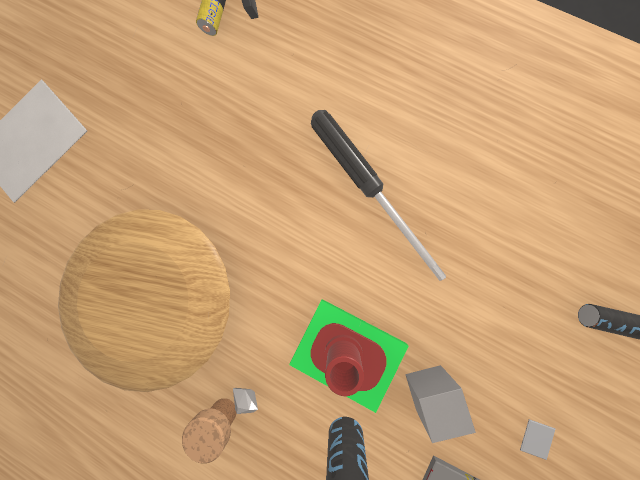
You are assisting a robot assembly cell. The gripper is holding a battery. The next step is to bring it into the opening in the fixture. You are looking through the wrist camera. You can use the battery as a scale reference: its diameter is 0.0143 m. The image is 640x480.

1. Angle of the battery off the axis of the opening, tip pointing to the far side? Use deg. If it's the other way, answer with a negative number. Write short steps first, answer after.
Tip at (345, 433)
10 mm back along its center line: (346, 452)
If it were straight, that would be at (346, 451)
The difference has a component of 1.1 px to the far side
At about 2.76 px/mm, that's 1.1 / 2.76 = 0.4 mm
Its back end leans asin(0.4 / 10) = 2° that way, so its tip points to the near side
So: -2

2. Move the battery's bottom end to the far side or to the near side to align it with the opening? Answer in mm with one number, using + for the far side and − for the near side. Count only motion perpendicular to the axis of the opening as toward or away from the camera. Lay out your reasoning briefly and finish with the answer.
Tip at (345, 433), opening at (344, 376)
Gap along the axis ≈ 25.8 mm
Pushed straight in, it lands at (344, 398)
Its miss has a component of 22.2 px to the far side
Scale that way ≈ 2.0 px/mm
Offset = 22.2 / 2.0 = 11.1 mm
So: -11.1

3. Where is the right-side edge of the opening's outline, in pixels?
(359, 376)

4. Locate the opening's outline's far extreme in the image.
(345, 391)

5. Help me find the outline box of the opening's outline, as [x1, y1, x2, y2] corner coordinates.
[330, 362, 359, 391]

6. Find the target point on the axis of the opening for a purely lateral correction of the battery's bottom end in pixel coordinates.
(345, 405)
